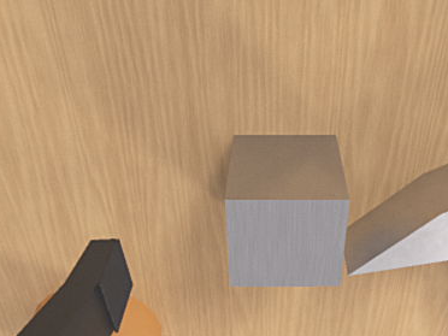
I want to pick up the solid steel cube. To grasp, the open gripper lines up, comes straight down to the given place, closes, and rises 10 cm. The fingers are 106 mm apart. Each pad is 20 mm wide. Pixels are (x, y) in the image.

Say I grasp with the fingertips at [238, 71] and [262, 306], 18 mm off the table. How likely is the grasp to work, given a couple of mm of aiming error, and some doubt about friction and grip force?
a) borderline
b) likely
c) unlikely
b
